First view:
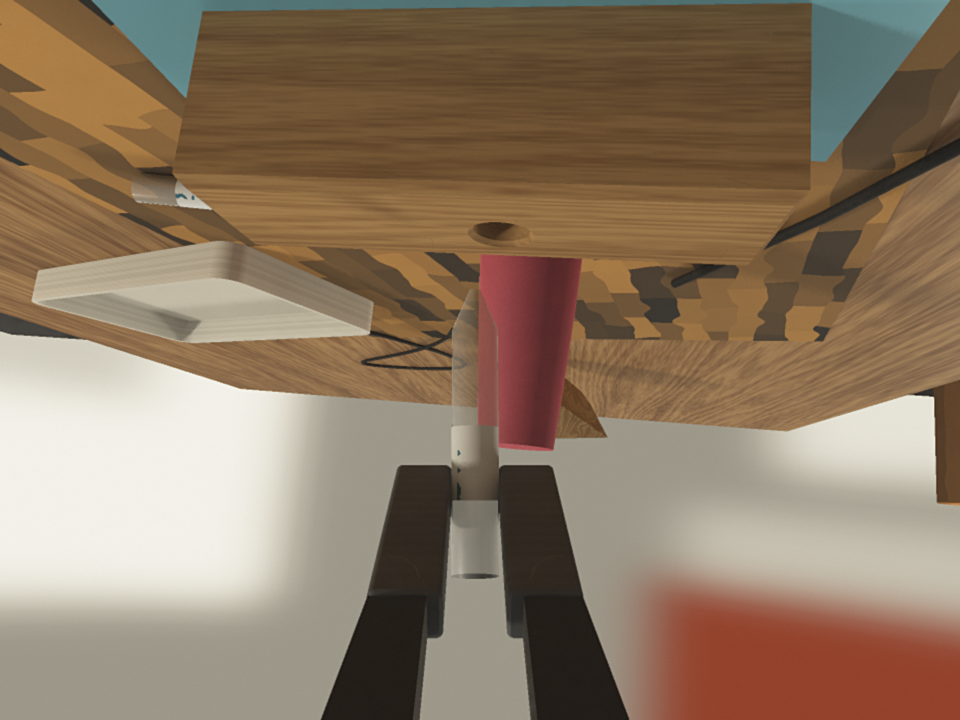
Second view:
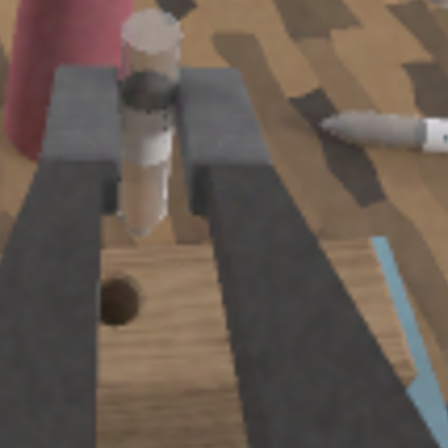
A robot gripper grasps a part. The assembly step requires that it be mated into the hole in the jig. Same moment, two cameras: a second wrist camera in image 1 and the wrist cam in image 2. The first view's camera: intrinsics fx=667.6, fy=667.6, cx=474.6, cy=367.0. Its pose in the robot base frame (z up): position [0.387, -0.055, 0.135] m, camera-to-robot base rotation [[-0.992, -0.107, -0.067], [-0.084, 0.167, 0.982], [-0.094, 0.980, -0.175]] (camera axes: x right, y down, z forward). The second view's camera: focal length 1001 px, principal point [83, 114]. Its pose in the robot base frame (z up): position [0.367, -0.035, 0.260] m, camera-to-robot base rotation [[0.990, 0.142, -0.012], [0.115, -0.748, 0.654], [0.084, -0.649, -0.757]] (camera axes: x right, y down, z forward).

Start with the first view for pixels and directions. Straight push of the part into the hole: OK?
No. Swing the part's tail end 5° left, pivoting on its leading end. Move the part 4.1 mm right and 10.0 mm to the near side. Then guide it straight in.
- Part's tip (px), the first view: [475, 290]
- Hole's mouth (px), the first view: [501, 235]
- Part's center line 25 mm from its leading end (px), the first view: [475, 410]
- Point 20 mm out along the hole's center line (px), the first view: [491, 335]
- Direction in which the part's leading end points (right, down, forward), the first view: [0.00, -0.98, 0.19]
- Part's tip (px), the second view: [139, 233]
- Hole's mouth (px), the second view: [113, 298]
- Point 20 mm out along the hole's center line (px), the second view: [124, 242]
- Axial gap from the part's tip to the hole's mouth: 8.7 mm
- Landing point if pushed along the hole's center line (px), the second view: [134, 257]
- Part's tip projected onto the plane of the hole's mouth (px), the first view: [478, 251]
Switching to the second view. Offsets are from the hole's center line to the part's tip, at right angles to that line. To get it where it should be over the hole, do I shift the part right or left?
left
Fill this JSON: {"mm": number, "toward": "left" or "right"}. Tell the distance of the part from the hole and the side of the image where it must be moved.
{"mm": 2.4, "toward": "left"}
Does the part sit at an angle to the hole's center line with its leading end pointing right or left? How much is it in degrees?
Right, 5°
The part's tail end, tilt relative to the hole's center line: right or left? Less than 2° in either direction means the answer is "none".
Left
